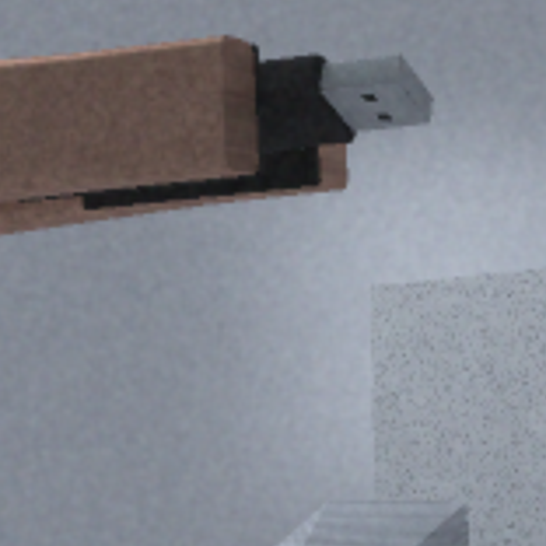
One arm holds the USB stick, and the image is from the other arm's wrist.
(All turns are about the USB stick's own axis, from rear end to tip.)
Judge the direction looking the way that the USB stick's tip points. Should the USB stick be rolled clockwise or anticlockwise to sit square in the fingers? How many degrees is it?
24 deg clockwise
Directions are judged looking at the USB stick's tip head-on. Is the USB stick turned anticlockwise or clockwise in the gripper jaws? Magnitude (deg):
24 deg clockwise
